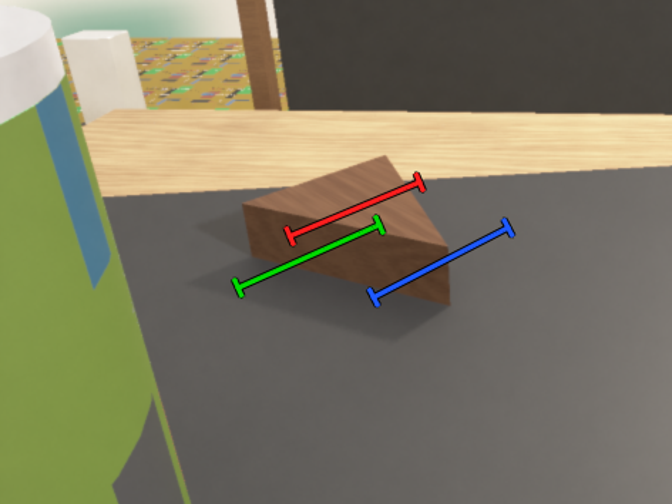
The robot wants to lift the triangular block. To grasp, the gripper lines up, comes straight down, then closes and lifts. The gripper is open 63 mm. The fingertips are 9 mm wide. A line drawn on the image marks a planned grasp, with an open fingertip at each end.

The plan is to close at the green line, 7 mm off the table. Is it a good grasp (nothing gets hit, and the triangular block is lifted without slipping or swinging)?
No.
